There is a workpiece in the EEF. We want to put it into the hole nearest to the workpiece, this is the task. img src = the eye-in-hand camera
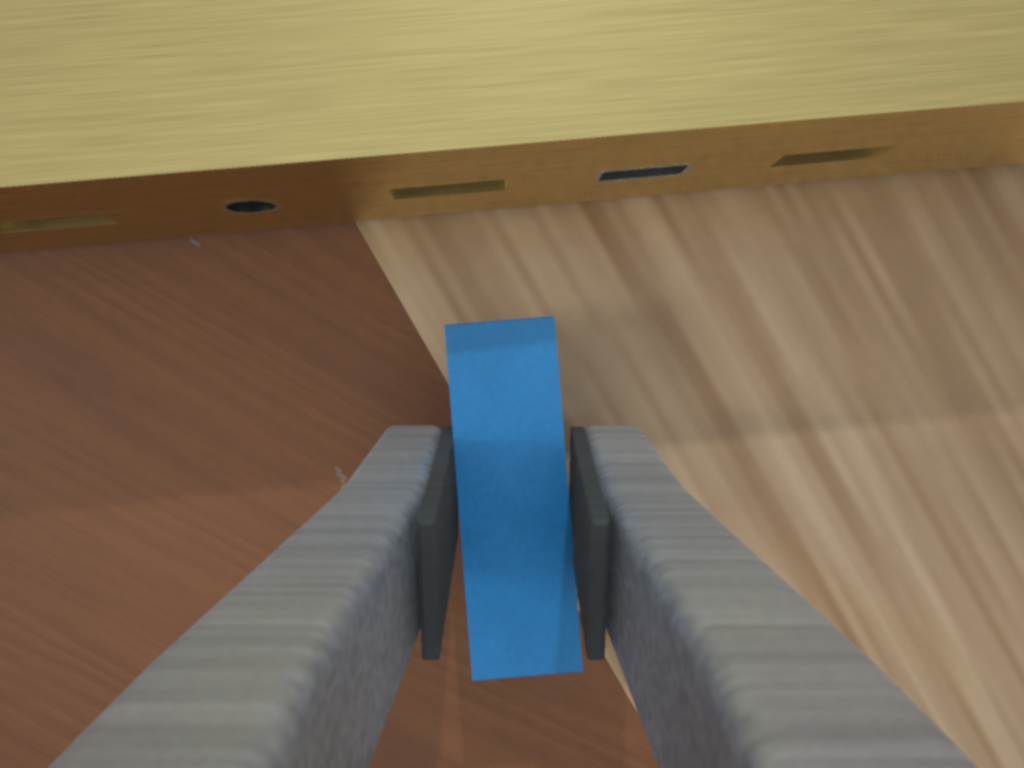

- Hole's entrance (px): (448, 189)
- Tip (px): (499, 322)
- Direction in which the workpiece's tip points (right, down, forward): [-0.08, -1.00, 0.01]
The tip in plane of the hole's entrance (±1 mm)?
No
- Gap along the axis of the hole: 19 mm
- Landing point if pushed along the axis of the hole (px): (486, 193)
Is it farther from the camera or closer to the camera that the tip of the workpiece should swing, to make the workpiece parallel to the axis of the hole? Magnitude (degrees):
Closer, 1 degree
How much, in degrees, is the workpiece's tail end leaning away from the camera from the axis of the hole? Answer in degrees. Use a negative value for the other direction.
-1
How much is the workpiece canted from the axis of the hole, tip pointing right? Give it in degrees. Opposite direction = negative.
1
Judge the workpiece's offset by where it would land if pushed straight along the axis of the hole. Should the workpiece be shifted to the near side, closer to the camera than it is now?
Yes
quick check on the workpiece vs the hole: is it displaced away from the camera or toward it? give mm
away from the camera, 4 mm
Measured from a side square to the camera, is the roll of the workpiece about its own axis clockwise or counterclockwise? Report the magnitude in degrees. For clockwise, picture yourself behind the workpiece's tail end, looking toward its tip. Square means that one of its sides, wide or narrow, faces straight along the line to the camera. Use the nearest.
0 degrees
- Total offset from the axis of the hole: 7 mm
